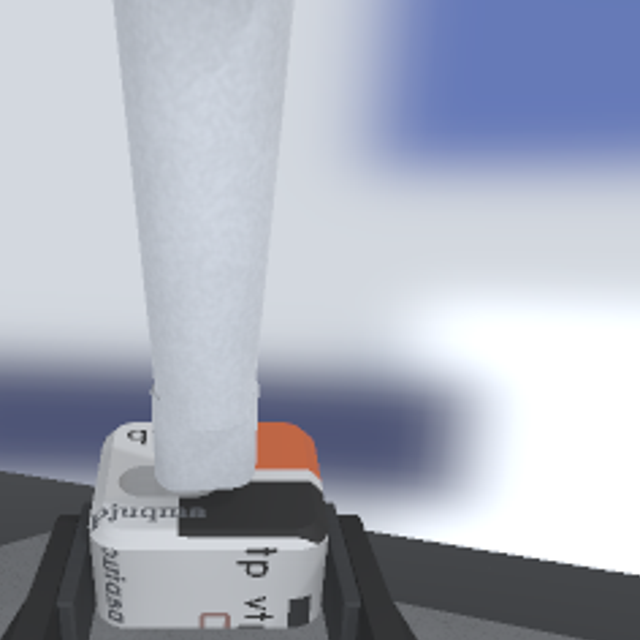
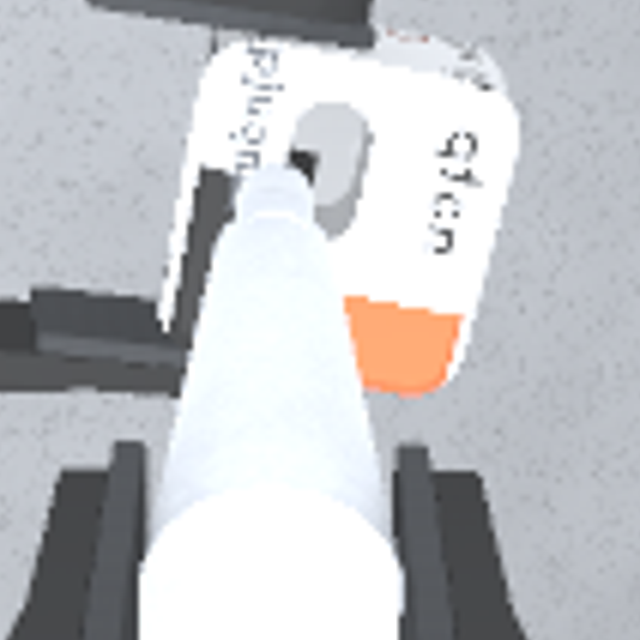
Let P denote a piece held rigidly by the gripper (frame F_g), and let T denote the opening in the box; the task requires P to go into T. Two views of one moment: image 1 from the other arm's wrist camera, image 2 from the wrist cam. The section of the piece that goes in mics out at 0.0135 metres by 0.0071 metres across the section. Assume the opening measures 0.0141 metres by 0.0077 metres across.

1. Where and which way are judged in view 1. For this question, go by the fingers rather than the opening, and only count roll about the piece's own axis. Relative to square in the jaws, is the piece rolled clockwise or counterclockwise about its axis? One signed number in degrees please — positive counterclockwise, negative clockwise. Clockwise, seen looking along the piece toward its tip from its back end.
-3

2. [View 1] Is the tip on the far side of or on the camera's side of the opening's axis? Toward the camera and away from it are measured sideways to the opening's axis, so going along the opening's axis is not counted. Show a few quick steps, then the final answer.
View 1: tip at [205, 475], opening at [168, 480]
View 2: tip at [272, 230], opening at [325, 173]
Let g be the gap along the axis, d the offset away from view 1's camera, and s the offset to the right in view 1
s ≈ 5.0 mm
In view 1 it looks 0.5 mm out along the axis: 0.82 g + 0.57 d - 0.01 s = 0.5
In view 2 it looks -5.2 mm across the axis (right is positive): 0.97 d - 0.23 s = -5.2
Solving: g = 3.6 mm, d = -4.2 mm
Answer: camera's side

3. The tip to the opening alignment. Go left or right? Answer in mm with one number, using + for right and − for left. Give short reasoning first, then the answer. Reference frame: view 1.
Tip at [205, 475], opening at [168, 480]
Gap along the axis ≈ 3.7 mm
Pushed straight in, it lands at [205, 497]
Its miss has a component of 36.5 px right
Scale that way ≈ 7.22 px/mm
Offset = 36.5 / 7.22 = 5.1 mm
Answer: -5.1

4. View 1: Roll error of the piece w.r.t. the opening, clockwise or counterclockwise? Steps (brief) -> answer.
Across its tip, its midline runs from [158, 479] to [251, 471]
Matched to the opening, that would run from [158, 475] to [252, 475]
So it's rolled about 8° counterclockwise
Answer: counterclockwise

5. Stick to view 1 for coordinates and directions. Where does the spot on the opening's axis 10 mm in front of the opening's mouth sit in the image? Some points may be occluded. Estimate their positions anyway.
[166, 418]

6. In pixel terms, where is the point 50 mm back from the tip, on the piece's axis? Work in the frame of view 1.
[204, 52]

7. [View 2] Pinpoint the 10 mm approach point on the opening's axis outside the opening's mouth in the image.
[327, 209]

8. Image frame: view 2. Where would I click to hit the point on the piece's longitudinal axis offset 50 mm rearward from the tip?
[270, 478]

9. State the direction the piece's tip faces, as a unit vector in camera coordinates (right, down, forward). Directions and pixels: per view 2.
[-0.02, -0.50, 0.87]

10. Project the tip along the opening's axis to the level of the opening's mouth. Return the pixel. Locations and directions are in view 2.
[272, 216]

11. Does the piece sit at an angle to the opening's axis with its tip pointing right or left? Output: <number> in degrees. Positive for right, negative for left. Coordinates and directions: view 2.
0
